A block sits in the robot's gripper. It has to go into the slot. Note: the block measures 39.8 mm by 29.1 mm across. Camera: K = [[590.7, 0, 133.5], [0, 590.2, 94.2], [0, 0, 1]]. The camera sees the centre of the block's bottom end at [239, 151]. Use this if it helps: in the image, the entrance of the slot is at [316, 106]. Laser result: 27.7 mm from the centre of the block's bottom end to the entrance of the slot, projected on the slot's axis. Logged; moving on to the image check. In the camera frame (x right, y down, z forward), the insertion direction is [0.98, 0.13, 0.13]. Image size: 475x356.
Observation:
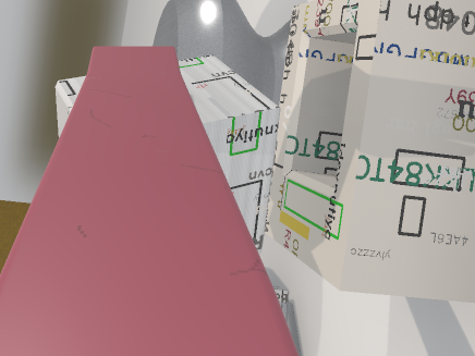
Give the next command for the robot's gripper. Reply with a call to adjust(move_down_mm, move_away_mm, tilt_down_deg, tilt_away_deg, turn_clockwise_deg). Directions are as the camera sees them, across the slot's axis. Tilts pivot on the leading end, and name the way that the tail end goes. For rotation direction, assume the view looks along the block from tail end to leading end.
adjust(-14.4, 21.0, -17, 12, -24)
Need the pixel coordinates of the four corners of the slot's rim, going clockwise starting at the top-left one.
[303, 36], [353, 29], [330, 188], [285, 169]
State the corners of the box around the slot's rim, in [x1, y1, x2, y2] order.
[285, 29, 353, 188]
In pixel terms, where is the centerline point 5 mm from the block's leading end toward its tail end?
[221, 155]
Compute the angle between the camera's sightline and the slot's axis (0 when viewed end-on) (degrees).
65
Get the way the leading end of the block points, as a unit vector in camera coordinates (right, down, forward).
[0.93, -0.17, 0.32]
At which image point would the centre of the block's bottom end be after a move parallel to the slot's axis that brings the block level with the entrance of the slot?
[346, 164]
